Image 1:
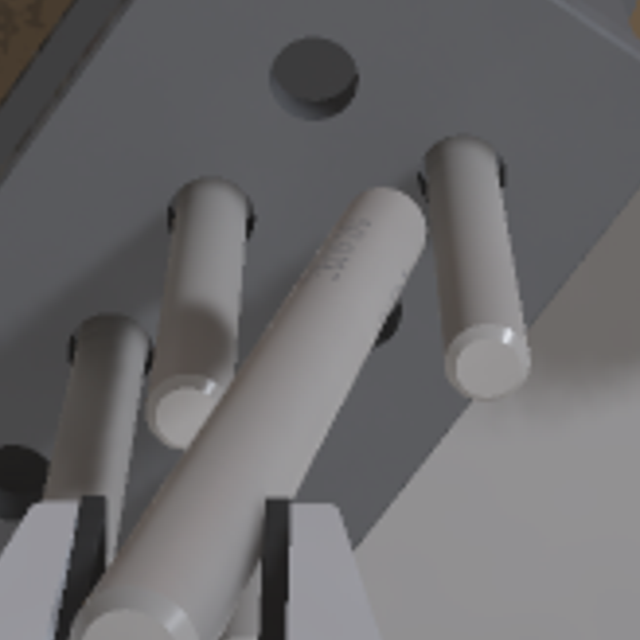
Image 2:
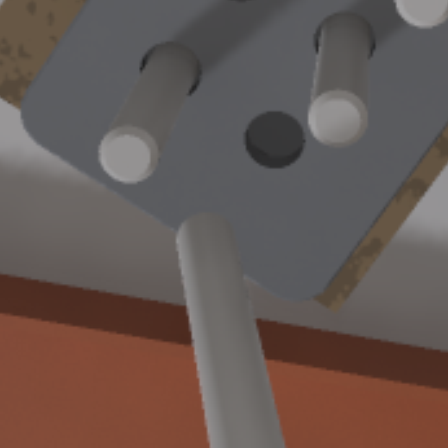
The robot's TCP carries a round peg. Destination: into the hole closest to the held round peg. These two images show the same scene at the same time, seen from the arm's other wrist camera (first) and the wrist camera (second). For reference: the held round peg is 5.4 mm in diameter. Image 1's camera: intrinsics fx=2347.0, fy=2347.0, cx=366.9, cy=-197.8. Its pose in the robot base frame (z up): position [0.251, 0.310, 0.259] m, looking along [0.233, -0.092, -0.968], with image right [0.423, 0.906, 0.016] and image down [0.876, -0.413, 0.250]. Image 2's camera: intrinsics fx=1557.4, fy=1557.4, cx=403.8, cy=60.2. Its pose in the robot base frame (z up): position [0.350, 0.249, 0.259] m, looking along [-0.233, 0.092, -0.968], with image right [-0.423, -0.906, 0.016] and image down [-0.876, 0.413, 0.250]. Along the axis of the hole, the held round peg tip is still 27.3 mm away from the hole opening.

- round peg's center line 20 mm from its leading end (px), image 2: (228, 350)
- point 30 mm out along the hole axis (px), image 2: (253, 238)

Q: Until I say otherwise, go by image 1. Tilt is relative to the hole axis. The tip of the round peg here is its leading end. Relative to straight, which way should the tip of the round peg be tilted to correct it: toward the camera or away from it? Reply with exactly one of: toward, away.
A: toward

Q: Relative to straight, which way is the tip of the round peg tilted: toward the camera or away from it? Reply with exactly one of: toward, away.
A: away

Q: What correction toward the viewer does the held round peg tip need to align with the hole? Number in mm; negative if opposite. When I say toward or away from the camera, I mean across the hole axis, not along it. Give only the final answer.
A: -0.6
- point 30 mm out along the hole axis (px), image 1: (310, 255)
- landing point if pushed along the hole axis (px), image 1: (377, 70)
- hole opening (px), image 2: (274, 139)
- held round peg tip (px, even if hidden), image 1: (385, 226)
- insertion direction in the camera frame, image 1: [-0.02, -0.25, 0.97]
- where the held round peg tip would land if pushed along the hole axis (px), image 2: (232, 146)

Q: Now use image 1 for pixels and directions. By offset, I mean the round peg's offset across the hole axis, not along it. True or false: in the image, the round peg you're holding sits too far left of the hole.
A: False

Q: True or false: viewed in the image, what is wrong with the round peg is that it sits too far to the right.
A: True
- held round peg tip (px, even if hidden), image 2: (205, 235)
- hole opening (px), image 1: (313, 79)
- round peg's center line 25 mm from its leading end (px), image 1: (303, 365)

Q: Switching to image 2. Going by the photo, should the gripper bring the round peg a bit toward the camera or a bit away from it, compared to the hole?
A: A bit toward the camera, 1.9 mm.

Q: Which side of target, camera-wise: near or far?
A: Far.
